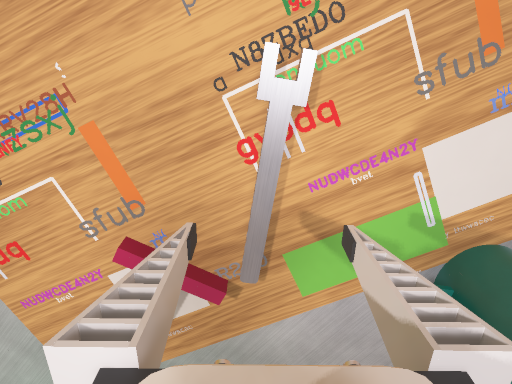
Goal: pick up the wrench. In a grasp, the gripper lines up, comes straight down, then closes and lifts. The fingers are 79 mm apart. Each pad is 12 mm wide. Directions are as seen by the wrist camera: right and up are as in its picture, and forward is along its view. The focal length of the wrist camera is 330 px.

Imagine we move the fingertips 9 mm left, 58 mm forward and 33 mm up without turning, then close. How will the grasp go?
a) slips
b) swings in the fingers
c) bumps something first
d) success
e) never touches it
e

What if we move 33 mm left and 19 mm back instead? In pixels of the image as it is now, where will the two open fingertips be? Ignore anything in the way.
(120, 237) and (284, 239)

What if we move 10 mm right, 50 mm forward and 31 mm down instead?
(223, 267) and (337, 269)

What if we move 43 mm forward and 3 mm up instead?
(208, 219) and (325, 221)

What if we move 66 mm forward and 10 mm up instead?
(212, 208) and (319, 209)

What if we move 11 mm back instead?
(192, 234) and (348, 237)

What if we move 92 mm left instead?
(26, 232) and (173, 234)

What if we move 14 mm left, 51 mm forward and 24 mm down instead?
(189, 257) and (303, 259)

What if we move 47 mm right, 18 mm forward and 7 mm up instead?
(281, 216) and (413, 218)
